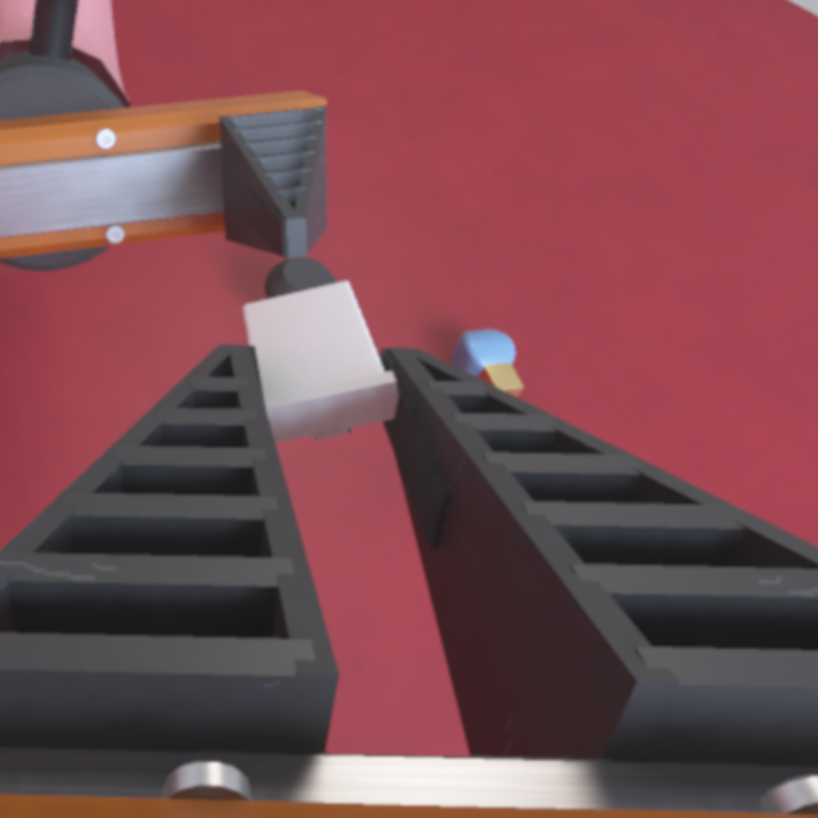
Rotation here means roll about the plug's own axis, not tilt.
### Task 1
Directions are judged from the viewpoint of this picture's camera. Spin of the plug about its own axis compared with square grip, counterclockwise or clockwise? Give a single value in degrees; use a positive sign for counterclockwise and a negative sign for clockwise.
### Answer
16.4
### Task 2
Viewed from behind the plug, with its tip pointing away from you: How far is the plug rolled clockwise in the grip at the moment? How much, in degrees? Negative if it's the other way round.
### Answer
-16.4
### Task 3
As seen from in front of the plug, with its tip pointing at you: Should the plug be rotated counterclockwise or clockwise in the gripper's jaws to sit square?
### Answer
counterclockwise
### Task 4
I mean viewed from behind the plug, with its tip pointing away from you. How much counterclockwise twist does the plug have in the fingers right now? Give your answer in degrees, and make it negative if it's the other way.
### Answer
16.4
